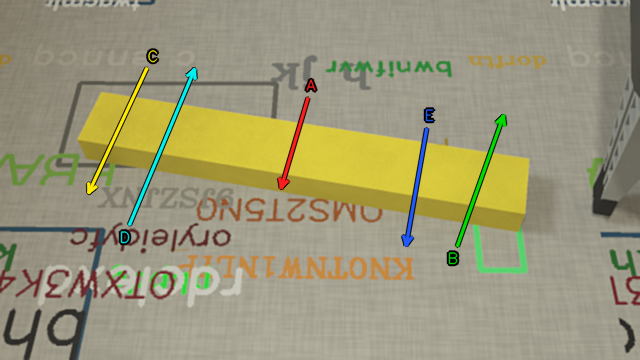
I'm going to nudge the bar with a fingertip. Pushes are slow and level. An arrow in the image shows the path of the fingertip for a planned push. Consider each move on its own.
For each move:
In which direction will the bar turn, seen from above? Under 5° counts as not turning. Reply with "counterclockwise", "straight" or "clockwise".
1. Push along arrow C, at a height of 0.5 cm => counterclockwise
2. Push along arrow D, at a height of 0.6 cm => clockwise
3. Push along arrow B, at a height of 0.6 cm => counterclockwise
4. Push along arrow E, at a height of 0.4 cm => clockwise
